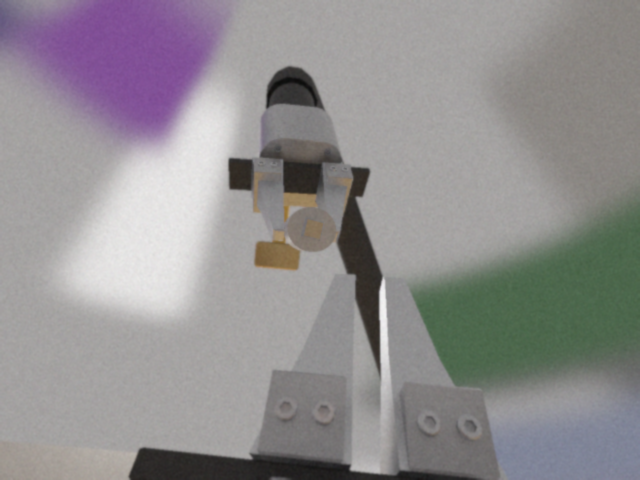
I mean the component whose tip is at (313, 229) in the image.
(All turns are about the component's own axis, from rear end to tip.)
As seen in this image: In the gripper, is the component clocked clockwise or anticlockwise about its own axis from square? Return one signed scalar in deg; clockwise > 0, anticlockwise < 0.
+12
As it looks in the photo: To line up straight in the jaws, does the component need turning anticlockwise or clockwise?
anticlockwise
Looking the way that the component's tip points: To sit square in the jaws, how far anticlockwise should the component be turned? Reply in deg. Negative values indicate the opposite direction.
-12
